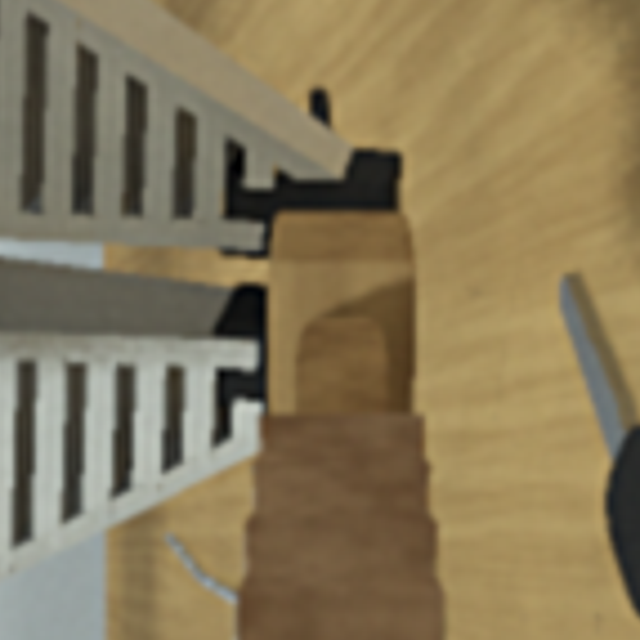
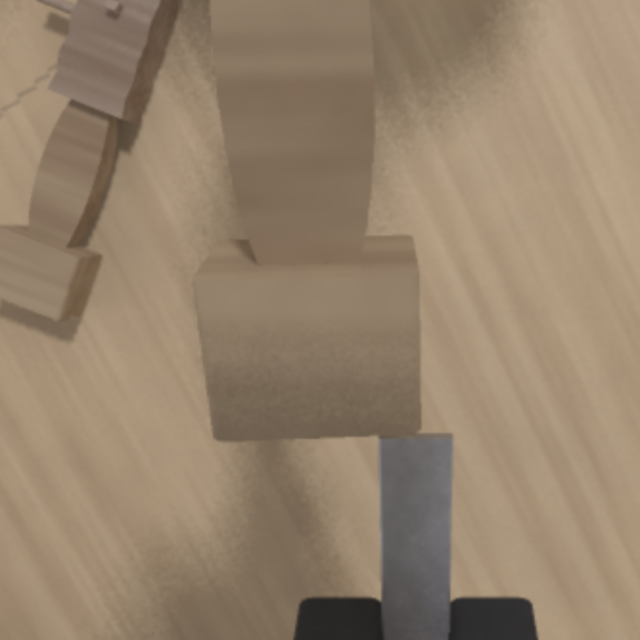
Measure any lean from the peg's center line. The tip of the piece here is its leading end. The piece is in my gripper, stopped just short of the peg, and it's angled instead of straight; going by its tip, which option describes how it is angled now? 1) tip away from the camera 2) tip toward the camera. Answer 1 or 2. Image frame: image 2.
1
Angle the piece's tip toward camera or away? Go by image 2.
toward
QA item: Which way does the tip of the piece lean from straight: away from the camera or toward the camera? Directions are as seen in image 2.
The tip leans 2° away from the camera.
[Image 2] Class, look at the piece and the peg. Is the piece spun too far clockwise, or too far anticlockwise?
anticlockwise
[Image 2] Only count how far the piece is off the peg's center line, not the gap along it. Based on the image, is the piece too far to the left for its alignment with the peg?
Yes
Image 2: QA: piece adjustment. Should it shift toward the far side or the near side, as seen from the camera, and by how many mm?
Far side, 0.7 mm
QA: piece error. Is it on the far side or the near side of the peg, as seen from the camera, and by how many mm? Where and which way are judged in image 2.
Near side, 0.7 mm
